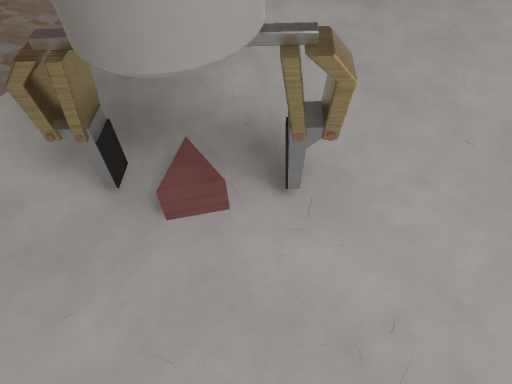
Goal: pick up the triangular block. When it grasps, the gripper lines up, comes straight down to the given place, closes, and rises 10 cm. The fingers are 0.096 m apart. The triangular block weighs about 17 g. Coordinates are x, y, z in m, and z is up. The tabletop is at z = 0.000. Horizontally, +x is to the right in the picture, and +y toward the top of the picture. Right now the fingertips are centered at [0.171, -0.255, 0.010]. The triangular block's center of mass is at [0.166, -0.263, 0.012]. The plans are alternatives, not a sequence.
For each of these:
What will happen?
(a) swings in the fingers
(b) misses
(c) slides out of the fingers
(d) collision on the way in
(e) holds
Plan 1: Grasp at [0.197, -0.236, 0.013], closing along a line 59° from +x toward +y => d
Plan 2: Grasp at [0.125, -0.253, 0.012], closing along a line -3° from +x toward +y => d
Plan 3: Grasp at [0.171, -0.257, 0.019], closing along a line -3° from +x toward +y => e
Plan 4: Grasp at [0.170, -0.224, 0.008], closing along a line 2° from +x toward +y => b
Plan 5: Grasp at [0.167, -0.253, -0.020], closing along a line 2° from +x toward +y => d
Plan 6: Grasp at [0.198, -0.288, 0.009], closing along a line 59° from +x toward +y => b
